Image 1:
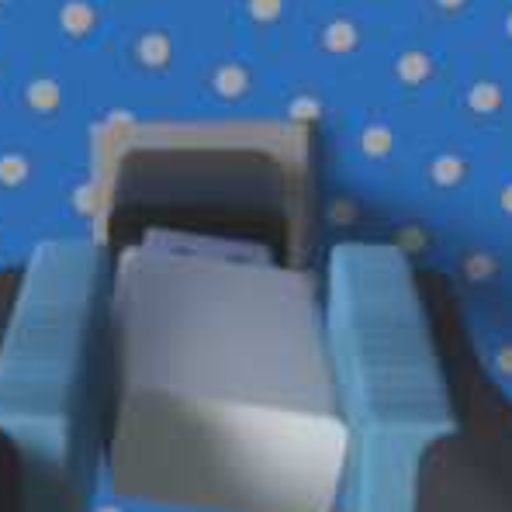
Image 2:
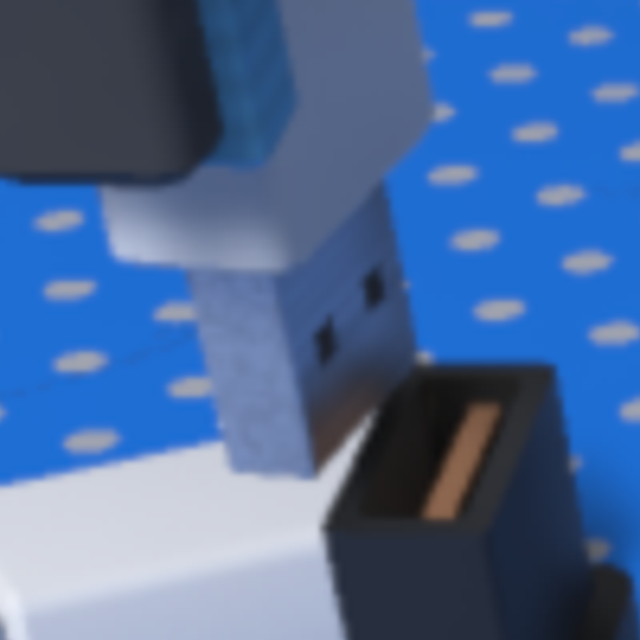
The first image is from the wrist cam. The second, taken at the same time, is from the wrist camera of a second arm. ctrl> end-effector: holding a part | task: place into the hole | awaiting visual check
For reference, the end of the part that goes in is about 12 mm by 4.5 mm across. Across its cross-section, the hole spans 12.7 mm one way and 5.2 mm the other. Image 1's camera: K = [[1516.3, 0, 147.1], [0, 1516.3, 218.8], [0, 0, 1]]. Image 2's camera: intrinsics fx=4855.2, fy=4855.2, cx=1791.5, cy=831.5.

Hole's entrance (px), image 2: (441, 445)
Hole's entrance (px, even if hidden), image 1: (197, 304)
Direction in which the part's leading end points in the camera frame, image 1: [0.00, -0.32, 0.95]
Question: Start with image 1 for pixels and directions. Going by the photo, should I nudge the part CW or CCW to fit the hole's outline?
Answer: Nudge it 9.9° CCW.
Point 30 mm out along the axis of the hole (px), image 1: (196, 449)
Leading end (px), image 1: (203, 257)
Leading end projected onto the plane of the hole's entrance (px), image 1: (203, 253)
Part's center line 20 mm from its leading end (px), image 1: (213, 339)
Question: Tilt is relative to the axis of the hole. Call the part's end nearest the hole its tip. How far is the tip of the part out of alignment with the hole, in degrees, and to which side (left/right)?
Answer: 2.2 degrees, left
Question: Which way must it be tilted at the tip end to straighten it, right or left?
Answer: right
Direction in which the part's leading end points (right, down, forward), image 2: [0.01, 0.83, 0.56]
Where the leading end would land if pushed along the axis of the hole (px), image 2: (331, 437)
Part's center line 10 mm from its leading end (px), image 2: (288, 229)
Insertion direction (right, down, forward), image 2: [0.00, 0.80, 0.59]
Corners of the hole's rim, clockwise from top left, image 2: (419, 376), (524, 377), (464, 517), (353, 516)
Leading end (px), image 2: (327, 416)
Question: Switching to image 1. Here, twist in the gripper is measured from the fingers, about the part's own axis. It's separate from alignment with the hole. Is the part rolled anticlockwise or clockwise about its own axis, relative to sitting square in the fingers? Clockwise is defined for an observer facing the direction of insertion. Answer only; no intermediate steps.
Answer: Clockwise
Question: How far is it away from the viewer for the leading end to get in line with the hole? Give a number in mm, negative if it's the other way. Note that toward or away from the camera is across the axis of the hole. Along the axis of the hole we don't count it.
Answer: 5.4
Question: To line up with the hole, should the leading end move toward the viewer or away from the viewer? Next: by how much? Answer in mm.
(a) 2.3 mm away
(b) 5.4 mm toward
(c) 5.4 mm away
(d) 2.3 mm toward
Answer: c
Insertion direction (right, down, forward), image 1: [0.03, -0.34, 0.94]
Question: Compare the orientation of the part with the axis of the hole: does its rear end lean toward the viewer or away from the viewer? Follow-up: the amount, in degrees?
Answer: 0.9° toward
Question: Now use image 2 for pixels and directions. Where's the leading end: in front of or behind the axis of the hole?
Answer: Behind
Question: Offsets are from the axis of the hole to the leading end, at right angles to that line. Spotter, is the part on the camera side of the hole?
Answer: No
